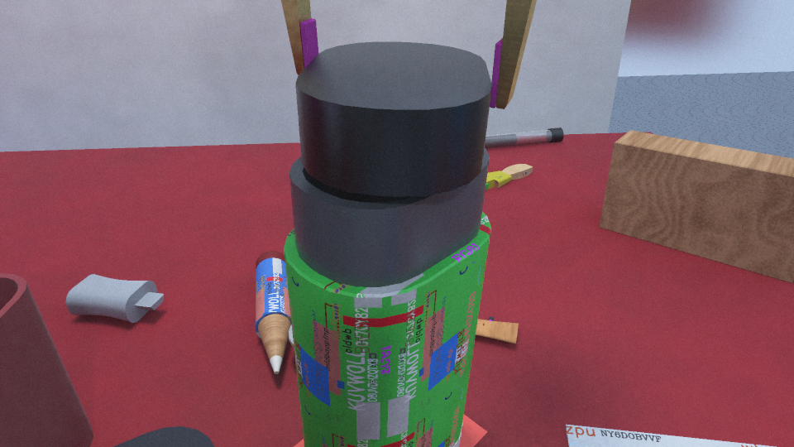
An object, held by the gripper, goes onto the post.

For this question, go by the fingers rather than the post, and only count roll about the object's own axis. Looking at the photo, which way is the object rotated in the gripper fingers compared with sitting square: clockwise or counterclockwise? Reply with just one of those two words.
counterclockwise
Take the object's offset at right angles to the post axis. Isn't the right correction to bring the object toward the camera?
Yes
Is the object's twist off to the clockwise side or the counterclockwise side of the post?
counterclockwise
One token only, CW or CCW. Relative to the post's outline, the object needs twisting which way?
CW
